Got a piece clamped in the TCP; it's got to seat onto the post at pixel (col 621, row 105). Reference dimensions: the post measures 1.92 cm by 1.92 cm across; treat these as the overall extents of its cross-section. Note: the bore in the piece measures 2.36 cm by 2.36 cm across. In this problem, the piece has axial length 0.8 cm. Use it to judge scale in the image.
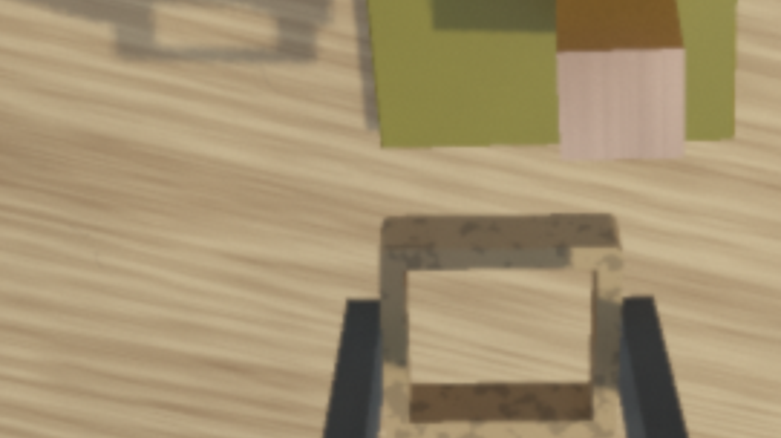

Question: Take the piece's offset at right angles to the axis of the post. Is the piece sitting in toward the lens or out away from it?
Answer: out
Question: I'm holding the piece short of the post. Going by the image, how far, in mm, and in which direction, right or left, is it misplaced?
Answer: 17.4 mm, left
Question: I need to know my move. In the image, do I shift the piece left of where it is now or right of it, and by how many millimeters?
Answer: Right of it, 17.4 mm
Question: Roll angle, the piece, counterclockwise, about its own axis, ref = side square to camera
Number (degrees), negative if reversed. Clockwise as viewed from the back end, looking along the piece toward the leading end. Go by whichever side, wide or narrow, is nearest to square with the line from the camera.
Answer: -1.6
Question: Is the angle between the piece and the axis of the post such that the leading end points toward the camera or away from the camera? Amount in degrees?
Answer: 0.9° away
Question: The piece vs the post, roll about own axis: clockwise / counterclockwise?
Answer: Clockwise
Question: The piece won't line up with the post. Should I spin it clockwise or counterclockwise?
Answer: Spin it 2.9° counterclockwise.
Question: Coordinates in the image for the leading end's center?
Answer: (499, 309)
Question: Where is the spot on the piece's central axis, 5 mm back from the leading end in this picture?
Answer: (500, 334)
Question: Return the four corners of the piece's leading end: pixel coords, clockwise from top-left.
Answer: (381, 214), (618, 211), (610, 399), (388, 401)
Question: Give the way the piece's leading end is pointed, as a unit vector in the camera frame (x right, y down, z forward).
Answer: [-0.01, -0.43, 0.90]
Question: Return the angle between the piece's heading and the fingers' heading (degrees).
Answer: 9.5
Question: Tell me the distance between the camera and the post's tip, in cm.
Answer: 23.1 cm
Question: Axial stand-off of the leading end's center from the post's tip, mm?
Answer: 43.6 mm
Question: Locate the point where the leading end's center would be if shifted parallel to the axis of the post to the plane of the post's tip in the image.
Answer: (508, 134)
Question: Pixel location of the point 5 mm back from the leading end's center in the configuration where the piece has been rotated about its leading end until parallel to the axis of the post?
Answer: (498, 334)
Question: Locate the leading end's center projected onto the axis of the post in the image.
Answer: (635, 278)
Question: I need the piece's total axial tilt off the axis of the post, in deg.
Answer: 3.2
